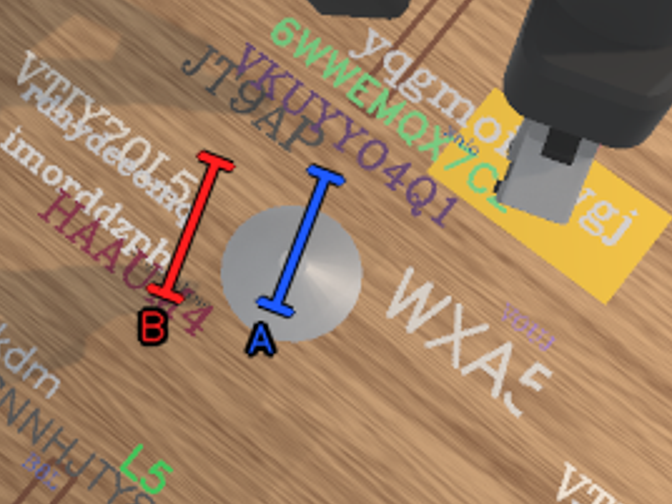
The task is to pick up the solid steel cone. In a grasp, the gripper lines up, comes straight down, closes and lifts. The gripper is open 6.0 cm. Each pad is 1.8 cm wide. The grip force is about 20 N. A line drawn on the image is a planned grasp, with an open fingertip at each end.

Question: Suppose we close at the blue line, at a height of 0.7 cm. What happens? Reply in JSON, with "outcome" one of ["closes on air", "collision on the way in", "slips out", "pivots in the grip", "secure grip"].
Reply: {"outcome": "collision on the way in"}
